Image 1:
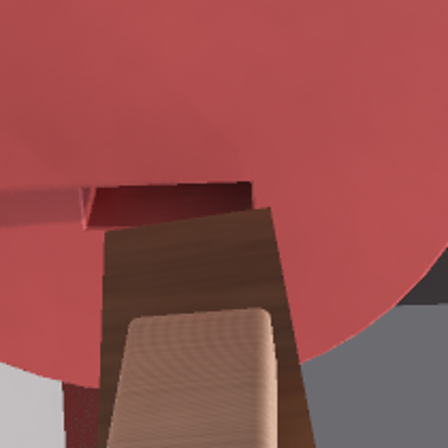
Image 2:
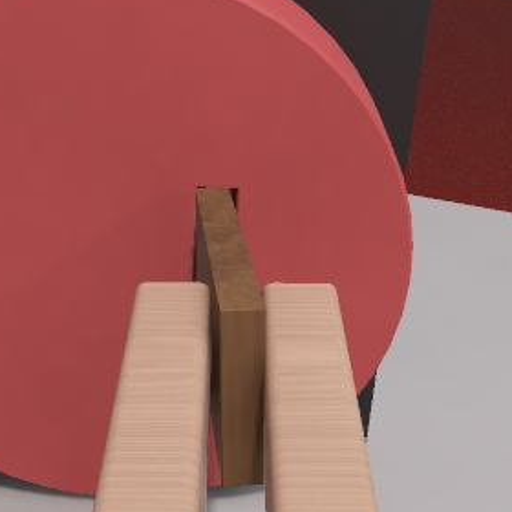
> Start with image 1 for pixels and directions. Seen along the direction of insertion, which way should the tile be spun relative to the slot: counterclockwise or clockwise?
It should be spun clockwise.

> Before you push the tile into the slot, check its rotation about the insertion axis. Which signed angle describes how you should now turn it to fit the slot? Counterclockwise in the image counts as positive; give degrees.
-3.4°

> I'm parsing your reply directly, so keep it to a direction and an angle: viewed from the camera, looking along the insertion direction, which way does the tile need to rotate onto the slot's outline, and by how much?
clockwise 3.4°

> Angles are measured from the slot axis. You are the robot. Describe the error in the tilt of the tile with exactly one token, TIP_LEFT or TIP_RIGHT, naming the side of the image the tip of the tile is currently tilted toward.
TIP_LEFT

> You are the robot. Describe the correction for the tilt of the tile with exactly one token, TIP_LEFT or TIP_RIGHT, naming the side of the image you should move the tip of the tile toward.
TIP_RIGHT

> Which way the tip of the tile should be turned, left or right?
It should be turned to the right.

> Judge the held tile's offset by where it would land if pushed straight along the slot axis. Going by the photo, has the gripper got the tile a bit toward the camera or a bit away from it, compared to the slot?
A bit toward the camera, 1.0 mm.

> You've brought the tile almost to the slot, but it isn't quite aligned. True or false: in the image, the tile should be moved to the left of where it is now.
True

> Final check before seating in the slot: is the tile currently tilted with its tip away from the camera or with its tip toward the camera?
It is tilted with its tip 4.3° toward the camera.
